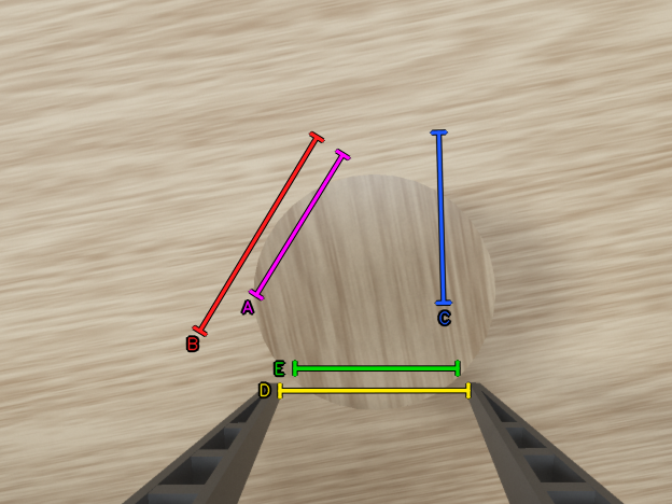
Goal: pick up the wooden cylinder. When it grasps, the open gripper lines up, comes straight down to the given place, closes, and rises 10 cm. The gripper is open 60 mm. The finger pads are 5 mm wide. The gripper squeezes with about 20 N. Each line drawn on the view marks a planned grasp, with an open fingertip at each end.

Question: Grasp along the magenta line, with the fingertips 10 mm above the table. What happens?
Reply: A finger catches its edge, and pushes it aside.
